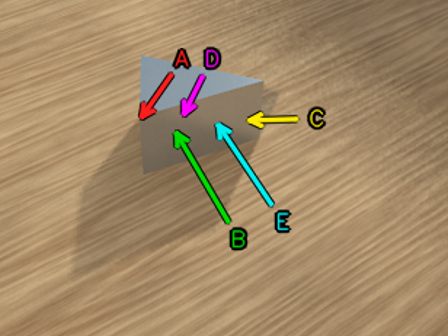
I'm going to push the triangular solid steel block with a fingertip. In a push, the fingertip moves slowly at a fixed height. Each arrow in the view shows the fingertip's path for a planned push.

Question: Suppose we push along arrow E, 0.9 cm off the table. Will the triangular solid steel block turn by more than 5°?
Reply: Yes
